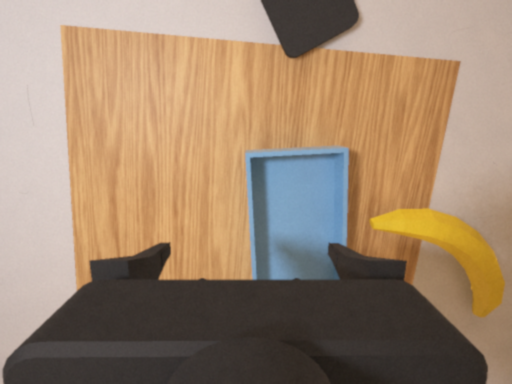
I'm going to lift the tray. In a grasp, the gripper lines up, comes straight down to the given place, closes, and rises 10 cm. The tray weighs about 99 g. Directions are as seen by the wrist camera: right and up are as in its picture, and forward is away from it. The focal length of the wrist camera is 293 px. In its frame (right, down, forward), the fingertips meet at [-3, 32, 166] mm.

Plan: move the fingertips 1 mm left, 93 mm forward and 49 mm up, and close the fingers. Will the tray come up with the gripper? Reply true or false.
false
